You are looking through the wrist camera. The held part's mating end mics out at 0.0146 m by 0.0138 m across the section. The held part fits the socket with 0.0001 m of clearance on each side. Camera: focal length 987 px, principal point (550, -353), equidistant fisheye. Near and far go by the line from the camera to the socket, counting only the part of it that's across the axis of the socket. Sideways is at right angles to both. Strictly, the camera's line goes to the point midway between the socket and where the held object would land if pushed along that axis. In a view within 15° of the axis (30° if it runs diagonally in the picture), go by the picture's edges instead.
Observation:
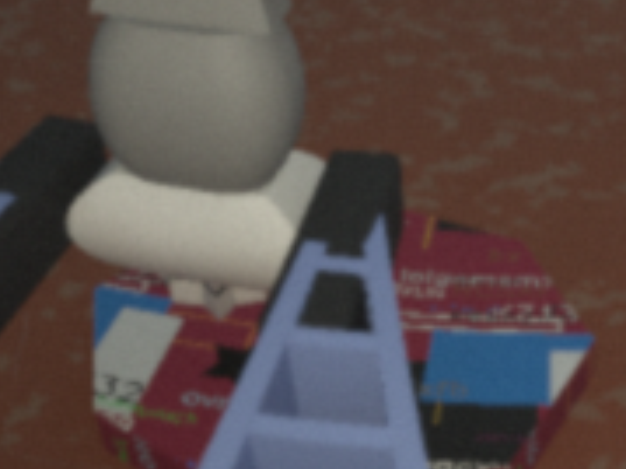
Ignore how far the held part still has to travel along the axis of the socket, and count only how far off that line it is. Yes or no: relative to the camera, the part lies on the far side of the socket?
No
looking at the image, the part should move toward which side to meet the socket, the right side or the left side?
the right side
